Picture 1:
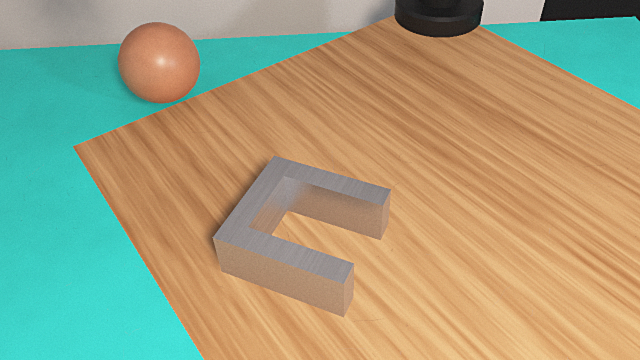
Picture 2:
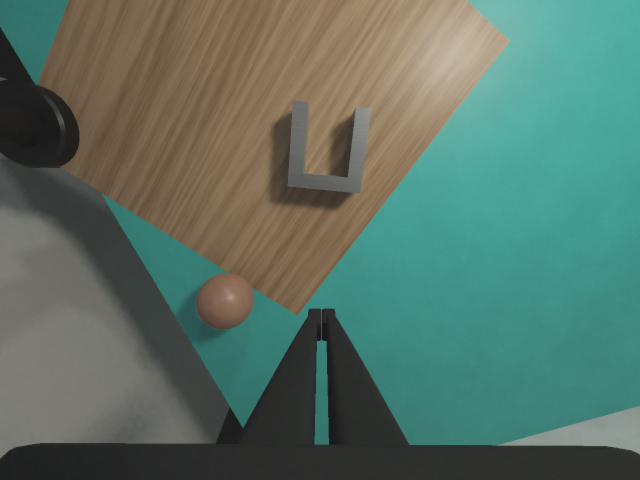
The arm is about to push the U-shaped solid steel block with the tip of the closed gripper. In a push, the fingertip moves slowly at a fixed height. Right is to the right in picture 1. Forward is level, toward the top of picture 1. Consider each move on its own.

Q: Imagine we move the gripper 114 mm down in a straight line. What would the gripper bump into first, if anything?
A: Nothing

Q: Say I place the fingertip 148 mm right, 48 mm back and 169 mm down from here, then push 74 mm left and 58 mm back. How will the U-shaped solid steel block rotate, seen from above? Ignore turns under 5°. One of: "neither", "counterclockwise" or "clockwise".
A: clockwise

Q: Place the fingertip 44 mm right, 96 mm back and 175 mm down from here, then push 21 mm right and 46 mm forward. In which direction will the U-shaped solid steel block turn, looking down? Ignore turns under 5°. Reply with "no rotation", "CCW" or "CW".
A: CW

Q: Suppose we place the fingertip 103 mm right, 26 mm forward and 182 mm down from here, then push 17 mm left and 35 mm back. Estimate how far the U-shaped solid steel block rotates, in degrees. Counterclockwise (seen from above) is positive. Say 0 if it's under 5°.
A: 10

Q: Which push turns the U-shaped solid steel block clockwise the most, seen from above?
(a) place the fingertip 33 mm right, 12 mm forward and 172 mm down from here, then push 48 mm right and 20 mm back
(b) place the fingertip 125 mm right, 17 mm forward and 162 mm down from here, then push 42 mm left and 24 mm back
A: (a)

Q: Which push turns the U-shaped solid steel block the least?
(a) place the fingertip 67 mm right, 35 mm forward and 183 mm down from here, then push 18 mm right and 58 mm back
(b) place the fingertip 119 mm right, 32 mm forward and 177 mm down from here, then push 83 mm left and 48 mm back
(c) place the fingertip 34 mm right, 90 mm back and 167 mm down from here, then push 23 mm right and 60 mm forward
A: (a)

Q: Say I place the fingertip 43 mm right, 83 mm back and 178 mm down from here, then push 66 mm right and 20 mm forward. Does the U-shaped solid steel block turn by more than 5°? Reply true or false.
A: true

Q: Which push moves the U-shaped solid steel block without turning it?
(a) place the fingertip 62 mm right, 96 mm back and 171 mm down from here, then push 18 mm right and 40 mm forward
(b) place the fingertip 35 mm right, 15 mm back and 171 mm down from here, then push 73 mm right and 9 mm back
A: (a)

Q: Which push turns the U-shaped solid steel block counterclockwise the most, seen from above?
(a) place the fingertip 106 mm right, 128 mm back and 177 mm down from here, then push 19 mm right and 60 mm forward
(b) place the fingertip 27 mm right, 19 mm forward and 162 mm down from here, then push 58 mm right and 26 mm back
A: (a)
